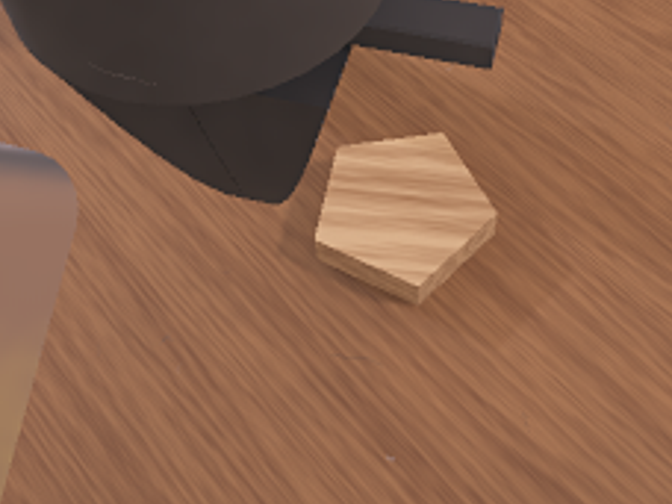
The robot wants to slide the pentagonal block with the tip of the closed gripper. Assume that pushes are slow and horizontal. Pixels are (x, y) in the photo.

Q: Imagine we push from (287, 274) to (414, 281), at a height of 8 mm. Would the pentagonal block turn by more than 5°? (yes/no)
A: yes
